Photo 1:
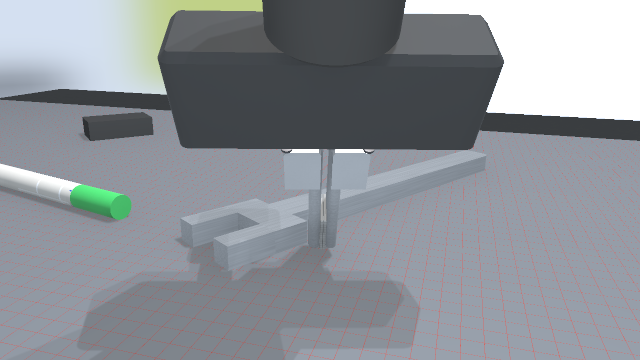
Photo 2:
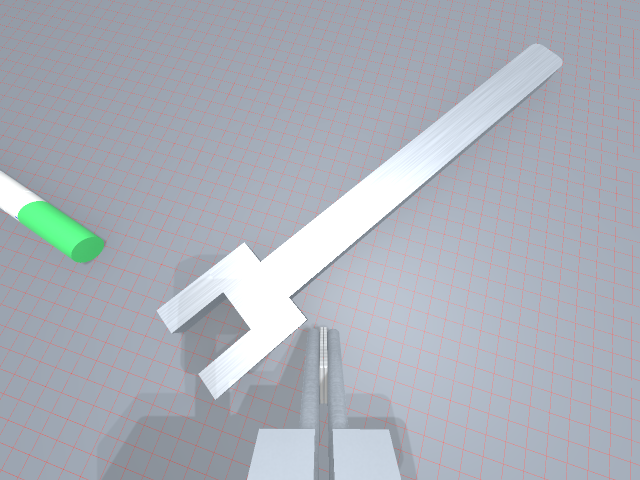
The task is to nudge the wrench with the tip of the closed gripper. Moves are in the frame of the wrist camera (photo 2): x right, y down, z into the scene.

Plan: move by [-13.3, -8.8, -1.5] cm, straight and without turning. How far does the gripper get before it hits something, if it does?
About 0.7 cm
